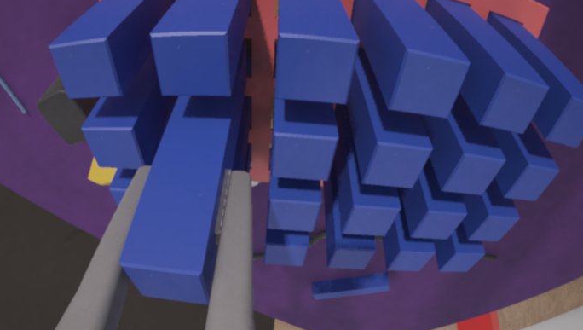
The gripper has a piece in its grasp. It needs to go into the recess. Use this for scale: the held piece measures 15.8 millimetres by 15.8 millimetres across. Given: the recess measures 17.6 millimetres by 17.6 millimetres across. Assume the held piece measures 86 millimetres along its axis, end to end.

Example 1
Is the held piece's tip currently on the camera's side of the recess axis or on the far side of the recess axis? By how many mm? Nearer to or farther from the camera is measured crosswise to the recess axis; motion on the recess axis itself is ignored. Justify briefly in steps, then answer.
Tip at (225, 61), recess at (228, 58)
Gap along the axis ≈ 2.1 mm
Pushed straight in, it lands at (225, 58)
Its miss has a component of 0.8 px away from the camera
Scale that way ≈ 2.29 px/mm
Offset = 0.8 / 2.29 = 0.3 mm
=> Far side, 0.3 mm

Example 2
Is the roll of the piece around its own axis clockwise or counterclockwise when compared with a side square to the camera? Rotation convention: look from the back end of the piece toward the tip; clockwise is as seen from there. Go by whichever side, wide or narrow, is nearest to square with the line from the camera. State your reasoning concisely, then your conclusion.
Across its tip, its midline runs from (205, 61) to (245, 61)
Square to the camera, that would run from (205, 56) to (244, 66)
So it's rolled about 17° counterclockwise
=> Counterclockwise

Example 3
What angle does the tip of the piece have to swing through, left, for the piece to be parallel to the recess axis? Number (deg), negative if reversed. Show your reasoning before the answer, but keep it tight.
Tip at (225, 61)
50 mm back along its center line: (199, 155)
If it were straight, that would be at (199, 155)
The difference has a component of 0.0 px left
At about 3.87 px/mm, that's 0.0 / 3.87 = 0.0 mm
Its back end leans asin(0.0 / 50) = 0° that way
=> 0

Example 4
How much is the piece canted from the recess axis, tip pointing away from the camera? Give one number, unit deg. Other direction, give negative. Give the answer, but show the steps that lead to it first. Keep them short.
Tip at (225, 61)
50 mm back along its center line: (199, 155)
If it were straight, that would be at (199, 155)
The difference has a component of 0.0 px towards the camera
At about 2.66 px/mm, that's 0.0 / 2.66 = 0.0 mm
Its back end leans asin(0.0 / 50) = 0° that way
=> 0
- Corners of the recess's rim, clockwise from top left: (202, 37), (251, 38), (251, 79), (206, 77)
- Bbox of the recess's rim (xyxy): [202, 37, 251, 79]
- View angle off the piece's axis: 30 degrees
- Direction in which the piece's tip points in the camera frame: [0.12, -0.79, 0.60]
